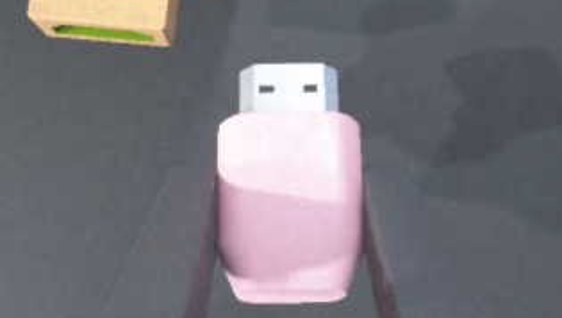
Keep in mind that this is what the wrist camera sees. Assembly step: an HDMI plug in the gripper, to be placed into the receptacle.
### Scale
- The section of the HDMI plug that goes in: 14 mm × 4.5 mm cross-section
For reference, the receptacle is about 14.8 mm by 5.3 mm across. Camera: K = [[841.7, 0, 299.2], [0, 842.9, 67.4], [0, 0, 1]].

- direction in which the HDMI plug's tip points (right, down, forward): [-0.02, -0.86, 0.51]
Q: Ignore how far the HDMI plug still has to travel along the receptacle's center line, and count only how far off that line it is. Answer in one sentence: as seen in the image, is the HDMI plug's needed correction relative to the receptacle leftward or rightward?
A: Its needed correction is leftward.
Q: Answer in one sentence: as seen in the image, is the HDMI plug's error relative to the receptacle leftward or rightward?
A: Its error is rightward.
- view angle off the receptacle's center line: 75°
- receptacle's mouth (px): (102, 33)
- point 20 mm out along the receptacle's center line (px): (81, 170)
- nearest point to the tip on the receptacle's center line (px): (99, 50)
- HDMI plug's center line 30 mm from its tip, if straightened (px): (269, 281)
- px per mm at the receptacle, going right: 7.1
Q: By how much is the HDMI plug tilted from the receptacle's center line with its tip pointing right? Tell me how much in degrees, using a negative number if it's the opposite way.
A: -3
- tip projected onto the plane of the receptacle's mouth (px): (290, 53)
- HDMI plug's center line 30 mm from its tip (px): (291, 272)
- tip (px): (288, 70)
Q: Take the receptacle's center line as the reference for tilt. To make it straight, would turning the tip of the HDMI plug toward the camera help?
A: Yes
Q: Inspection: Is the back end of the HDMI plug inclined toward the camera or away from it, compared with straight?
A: The back end is inclined 17° toward the camera.
